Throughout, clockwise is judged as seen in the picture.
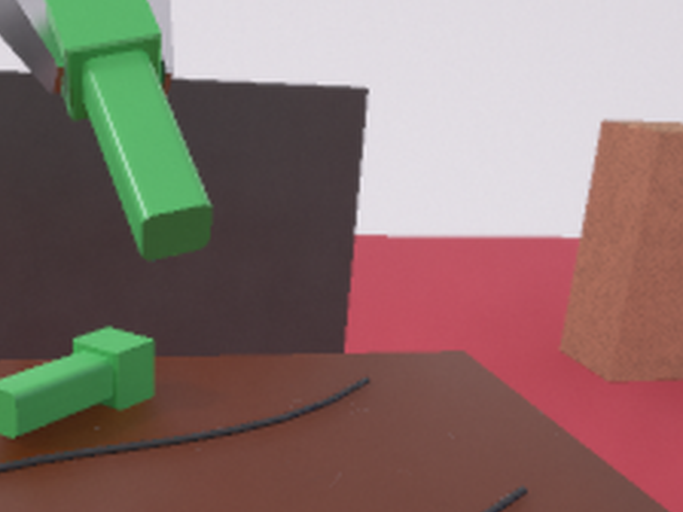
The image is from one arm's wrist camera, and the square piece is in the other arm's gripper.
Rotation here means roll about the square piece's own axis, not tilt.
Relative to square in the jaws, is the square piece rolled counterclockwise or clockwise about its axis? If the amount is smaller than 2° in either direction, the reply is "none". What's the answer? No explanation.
Counterclockwise
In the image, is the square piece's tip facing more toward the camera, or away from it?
Toward
